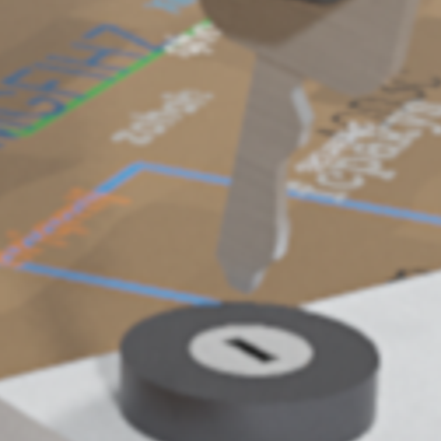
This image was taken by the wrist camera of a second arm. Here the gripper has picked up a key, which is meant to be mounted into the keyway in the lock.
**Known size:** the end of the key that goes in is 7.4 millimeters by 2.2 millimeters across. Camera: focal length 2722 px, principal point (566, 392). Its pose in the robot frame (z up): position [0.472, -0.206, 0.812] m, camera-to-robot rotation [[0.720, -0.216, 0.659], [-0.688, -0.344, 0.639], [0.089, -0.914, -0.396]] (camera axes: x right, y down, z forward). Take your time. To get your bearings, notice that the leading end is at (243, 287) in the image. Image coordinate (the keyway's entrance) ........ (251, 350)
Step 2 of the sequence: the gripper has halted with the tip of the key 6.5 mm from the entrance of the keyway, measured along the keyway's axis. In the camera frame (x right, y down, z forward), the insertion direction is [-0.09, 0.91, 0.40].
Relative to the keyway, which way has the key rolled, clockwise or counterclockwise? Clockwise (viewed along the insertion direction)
Counterclockwise
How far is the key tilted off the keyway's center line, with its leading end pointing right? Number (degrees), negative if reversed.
-7.8
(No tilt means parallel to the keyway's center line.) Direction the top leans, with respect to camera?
Toward the camera.
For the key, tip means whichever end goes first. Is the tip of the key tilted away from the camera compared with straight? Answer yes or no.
yes
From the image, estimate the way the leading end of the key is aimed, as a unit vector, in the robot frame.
[0.02, 0.25, -0.97]
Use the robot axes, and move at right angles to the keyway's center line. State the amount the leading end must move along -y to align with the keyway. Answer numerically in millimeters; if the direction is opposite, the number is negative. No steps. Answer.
2.8
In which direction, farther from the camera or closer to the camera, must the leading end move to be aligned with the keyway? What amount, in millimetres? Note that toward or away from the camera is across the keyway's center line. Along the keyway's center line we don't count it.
2.7 mm closer
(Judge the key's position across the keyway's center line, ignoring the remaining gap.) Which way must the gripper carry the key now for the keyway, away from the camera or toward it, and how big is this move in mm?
Toward the camera, 2.7 mm.
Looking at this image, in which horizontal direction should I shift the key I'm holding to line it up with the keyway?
To the right.
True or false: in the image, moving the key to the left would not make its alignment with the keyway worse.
False
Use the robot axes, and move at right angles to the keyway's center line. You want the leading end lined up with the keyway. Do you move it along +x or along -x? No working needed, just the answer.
-x
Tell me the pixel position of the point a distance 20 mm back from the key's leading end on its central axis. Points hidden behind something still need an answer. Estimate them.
(276, 134)
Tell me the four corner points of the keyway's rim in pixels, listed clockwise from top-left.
(220, 341), (239, 336), (281, 359), (263, 364)
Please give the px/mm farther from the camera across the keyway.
3.5
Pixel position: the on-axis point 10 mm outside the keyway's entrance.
(254, 266)
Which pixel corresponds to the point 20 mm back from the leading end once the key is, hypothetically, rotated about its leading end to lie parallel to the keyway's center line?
(251, 115)
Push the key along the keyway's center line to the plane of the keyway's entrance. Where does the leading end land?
(241, 340)
